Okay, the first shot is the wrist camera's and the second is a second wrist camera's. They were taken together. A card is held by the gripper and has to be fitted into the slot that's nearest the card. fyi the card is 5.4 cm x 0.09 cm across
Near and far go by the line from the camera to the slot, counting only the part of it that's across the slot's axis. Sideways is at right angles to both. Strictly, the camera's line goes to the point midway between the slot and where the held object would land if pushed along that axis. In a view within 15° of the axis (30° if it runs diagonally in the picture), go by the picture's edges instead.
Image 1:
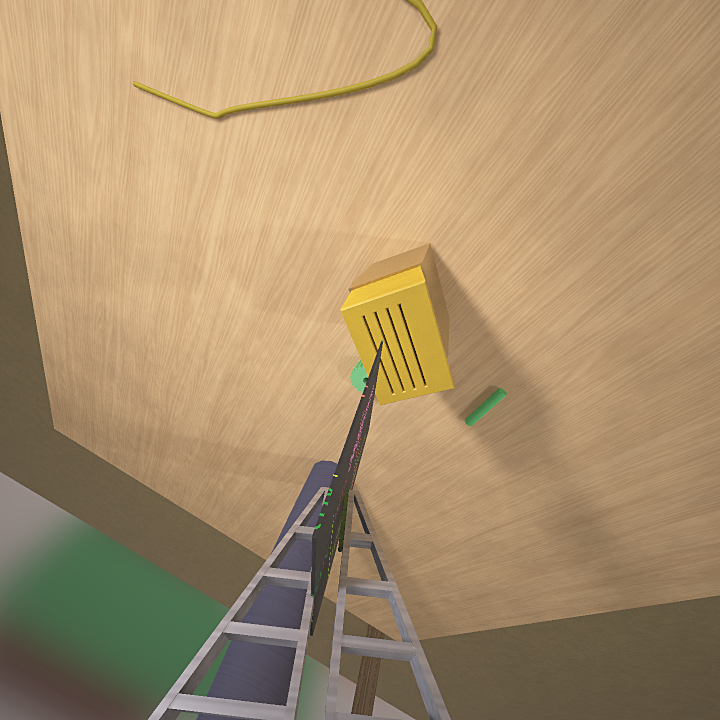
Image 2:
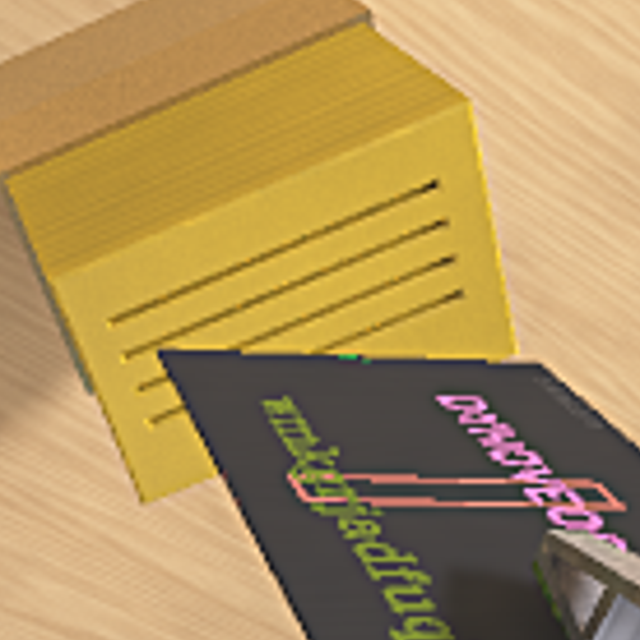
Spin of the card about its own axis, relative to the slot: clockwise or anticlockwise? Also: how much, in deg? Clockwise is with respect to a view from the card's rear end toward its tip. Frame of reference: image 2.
Clockwise, 27.3 degrees
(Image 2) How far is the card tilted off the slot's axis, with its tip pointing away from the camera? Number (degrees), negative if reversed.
5.7
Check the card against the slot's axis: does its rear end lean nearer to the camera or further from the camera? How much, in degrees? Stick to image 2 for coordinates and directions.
Nearer, 5.7 degrees
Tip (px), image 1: (374, 388)
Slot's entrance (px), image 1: (379, 357)
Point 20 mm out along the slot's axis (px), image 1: (376, 374)
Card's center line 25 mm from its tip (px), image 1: (364, 423)
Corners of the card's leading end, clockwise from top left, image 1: (381, 342), (383, 343), (369, 426), (367, 426)
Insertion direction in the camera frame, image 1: [0.12, -0.46, 0.88]
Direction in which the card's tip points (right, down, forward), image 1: [0.22, -0.49, 0.84]
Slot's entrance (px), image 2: (271, 256)
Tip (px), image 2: (350, 357)
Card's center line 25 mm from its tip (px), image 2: (421, 440)
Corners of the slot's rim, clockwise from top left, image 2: (115, 318), (430, 185), (431, 192), (118, 325)
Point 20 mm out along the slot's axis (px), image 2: (315, 313)
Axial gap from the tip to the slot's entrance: 33.7 mm
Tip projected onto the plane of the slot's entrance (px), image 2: (272, 255)
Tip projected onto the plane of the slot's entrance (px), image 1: (379, 357)
